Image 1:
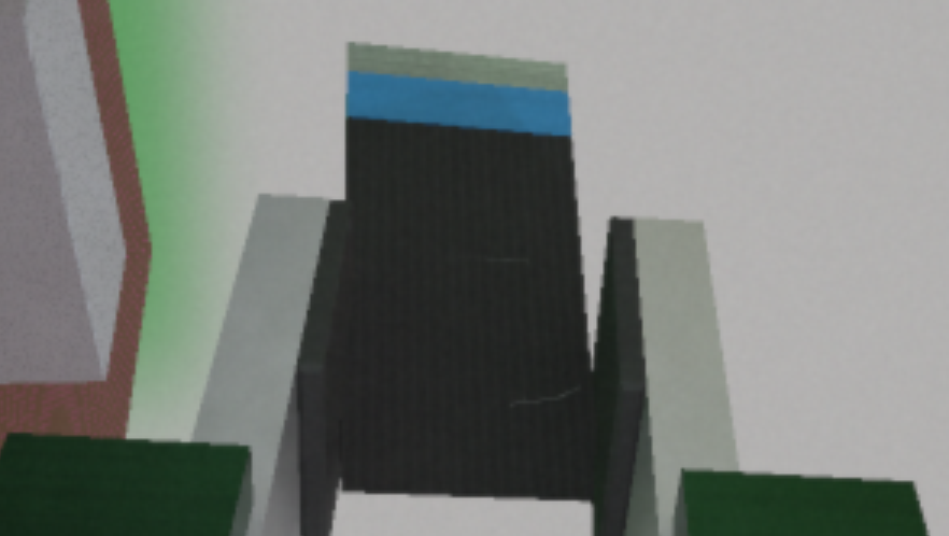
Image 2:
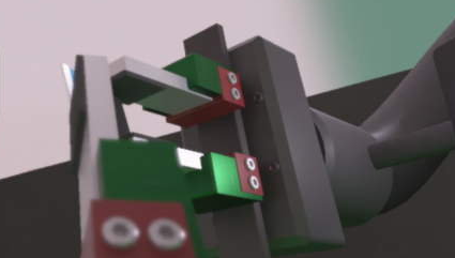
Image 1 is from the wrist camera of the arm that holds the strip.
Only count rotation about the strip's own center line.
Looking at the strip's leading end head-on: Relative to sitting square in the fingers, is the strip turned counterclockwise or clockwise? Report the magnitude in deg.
8° counterclockwise
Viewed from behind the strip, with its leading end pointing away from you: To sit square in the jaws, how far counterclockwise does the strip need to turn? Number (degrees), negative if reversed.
8
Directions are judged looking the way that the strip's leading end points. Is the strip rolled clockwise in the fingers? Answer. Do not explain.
Yes
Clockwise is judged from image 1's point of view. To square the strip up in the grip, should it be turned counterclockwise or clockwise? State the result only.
Counterclockwise
